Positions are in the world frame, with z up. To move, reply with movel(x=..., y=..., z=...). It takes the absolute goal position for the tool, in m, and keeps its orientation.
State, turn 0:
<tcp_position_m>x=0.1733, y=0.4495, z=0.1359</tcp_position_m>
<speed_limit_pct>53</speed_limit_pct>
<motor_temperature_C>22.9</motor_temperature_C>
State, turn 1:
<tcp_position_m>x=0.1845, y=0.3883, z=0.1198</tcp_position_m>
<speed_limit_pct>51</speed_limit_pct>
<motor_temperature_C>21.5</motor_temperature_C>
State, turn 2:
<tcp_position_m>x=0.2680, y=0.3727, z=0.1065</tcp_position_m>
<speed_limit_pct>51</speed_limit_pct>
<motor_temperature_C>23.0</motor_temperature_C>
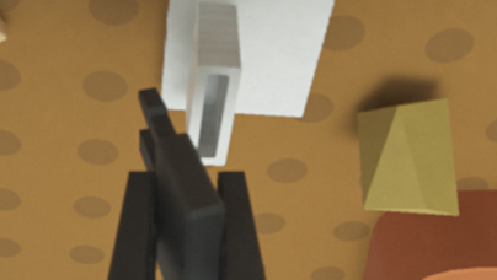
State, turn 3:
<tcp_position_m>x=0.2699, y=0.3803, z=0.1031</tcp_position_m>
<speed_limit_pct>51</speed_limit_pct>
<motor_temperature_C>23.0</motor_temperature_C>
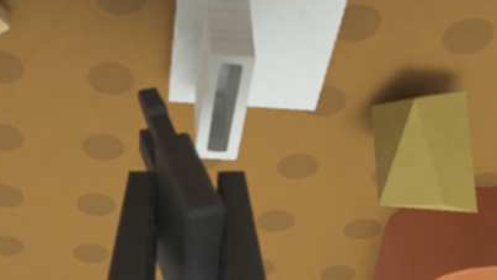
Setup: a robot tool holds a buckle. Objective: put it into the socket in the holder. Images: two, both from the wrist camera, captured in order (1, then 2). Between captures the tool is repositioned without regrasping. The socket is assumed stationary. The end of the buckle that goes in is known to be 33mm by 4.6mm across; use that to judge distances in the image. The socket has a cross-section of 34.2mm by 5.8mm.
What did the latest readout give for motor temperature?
23.0 C
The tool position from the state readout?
x=0.2699, y=0.3803, z=0.1031
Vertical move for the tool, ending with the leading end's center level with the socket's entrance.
movel(x=0.2699, y=0.3803, z=0.0942)
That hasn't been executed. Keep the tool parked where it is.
movel(x=0.2699, y=0.3803, z=0.1031)
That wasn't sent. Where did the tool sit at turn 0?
x=0.1733, y=0.4495, z=0.1359
